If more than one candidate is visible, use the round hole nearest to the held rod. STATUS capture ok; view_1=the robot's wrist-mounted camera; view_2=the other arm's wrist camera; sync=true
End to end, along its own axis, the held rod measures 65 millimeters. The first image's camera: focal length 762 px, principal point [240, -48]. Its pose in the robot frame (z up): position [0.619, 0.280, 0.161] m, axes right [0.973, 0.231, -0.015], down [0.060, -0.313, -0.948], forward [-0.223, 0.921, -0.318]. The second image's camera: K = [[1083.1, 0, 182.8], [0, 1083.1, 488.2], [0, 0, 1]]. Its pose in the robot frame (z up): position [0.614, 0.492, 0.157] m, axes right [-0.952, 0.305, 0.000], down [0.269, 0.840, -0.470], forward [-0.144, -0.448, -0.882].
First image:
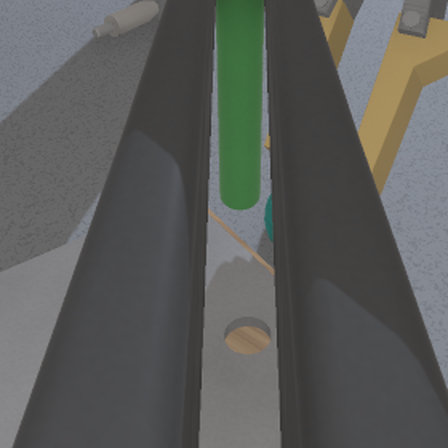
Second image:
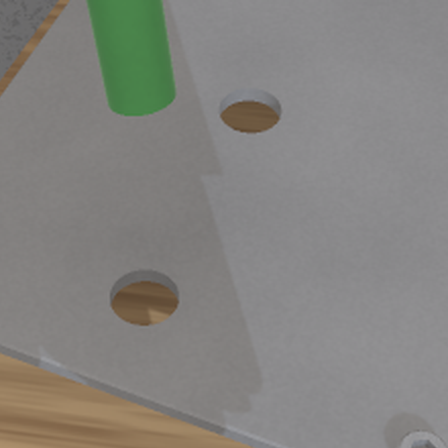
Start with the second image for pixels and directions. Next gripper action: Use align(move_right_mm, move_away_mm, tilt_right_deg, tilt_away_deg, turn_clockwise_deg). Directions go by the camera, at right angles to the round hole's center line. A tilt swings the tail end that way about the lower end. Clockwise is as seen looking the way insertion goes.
align(-0.8, -0.8, 7, -12, 0)
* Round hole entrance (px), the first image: [247, 334]
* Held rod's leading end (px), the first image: [240, 193]
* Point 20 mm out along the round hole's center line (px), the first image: [246, 255]
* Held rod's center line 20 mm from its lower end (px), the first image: [240, 116]
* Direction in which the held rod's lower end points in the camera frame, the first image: [0.00, 0.84, 0.53]
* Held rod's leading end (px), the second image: [141, 96]
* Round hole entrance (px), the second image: [144, 297]
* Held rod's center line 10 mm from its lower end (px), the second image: [126, 9]
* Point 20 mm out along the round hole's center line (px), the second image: [139, 195]
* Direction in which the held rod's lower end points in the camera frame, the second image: [0.13, 0.63, 0.76]
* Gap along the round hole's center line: 34.6 mm
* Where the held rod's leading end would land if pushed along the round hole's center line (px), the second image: [150, 292]
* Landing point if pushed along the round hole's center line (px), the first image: [242, 336]
